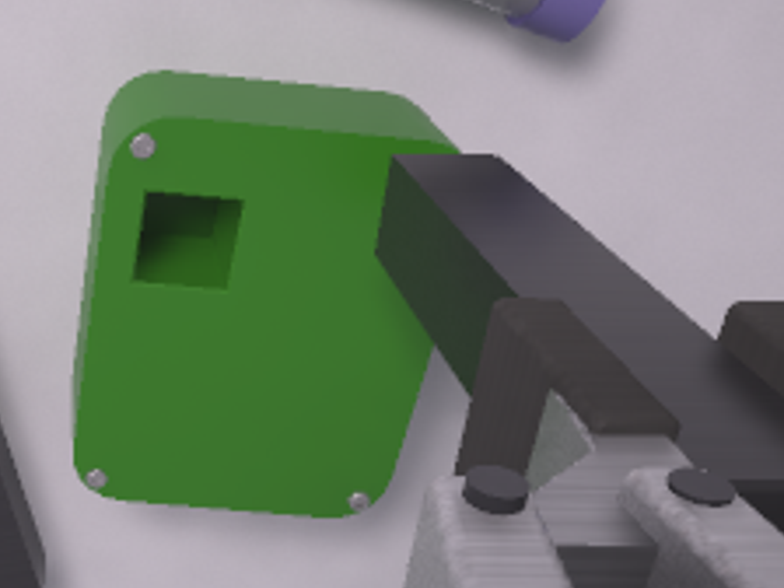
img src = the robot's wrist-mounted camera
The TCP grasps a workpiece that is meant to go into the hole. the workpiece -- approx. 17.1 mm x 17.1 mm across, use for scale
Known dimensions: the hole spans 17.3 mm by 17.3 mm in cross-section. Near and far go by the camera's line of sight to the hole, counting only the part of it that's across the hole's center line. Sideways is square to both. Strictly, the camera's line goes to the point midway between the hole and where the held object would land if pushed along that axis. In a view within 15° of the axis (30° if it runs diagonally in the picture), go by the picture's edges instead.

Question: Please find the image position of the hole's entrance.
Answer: (187, 243)

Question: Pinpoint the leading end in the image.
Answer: (433, 204)

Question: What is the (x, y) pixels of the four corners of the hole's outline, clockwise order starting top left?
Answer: (146, 192), (244, 201), (226, 291), (133, 282)

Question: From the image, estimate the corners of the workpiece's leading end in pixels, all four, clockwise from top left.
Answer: (394, 156), (491, 158), (471, 249), (378, 248)

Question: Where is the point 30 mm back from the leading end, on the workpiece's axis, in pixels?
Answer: (495, 274)

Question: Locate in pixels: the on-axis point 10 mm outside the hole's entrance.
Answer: (193, 265)

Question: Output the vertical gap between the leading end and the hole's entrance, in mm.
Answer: 11.5 mm

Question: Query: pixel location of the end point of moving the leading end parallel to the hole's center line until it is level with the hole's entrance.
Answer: (414, 180)

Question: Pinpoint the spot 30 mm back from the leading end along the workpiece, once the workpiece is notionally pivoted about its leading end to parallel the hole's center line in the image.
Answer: (492, 280)

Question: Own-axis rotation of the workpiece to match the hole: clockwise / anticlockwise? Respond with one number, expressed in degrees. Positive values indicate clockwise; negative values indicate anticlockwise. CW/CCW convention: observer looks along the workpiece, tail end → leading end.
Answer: +4.7

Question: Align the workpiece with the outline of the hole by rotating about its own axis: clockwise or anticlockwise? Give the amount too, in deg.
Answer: Clockwise, 4.7°

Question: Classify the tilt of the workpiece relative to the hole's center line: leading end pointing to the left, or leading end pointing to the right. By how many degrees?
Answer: Left, 1.2°

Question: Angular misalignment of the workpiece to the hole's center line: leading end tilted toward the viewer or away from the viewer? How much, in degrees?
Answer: Away, 1.4°
